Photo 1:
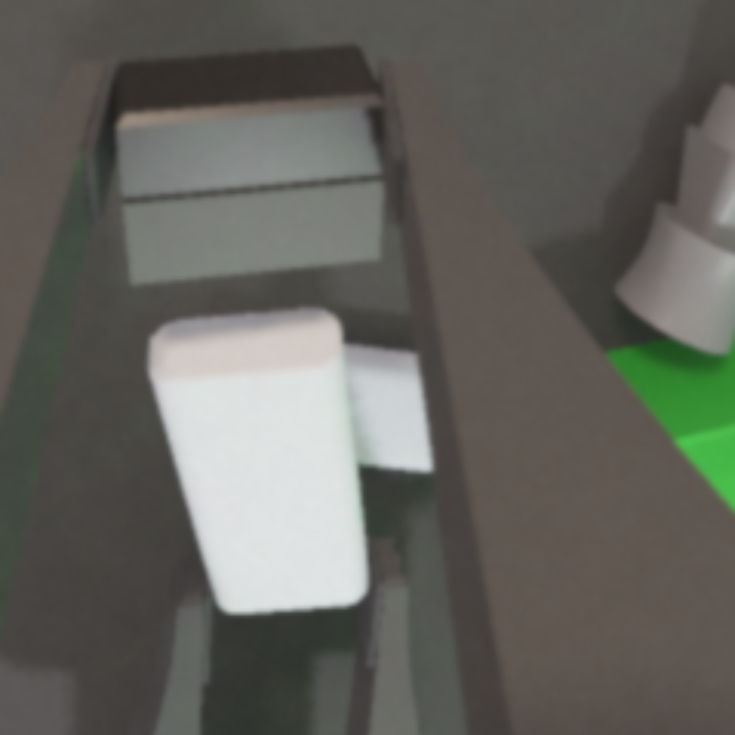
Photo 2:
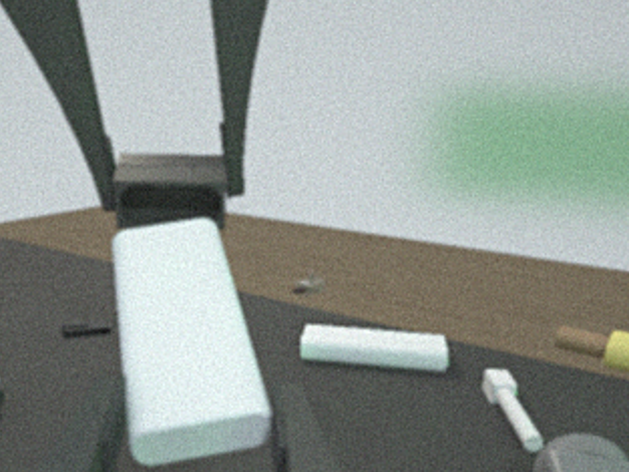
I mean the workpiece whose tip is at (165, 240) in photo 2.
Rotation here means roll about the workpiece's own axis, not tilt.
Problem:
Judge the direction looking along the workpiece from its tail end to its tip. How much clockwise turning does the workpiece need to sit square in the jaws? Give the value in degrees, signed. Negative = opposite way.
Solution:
6

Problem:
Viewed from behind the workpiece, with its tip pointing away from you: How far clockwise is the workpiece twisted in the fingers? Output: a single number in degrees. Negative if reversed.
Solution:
-6

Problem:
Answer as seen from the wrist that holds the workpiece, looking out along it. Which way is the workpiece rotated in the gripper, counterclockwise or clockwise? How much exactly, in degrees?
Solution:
Counterclockwise, 6°

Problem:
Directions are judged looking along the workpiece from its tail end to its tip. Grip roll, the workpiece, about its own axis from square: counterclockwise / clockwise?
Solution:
Counterclockwise
